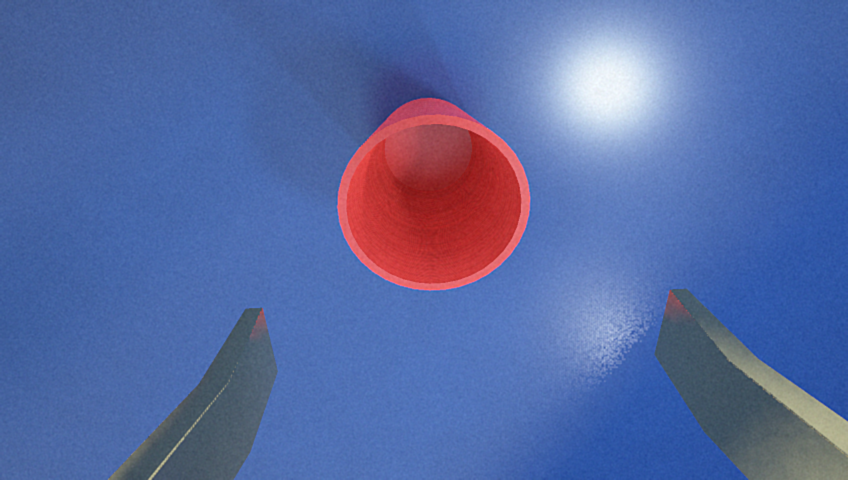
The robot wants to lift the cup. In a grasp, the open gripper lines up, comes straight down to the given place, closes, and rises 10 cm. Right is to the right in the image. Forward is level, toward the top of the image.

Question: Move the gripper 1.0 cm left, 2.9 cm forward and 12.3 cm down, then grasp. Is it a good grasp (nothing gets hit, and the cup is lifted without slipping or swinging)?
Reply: No

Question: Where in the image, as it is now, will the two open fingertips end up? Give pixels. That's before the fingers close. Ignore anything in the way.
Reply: (307, 112) and (532, 102)

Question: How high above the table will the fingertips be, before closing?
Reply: 4.3 cm

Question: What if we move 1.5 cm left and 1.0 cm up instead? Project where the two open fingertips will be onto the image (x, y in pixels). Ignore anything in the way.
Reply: (197, 369) and (619, 350)
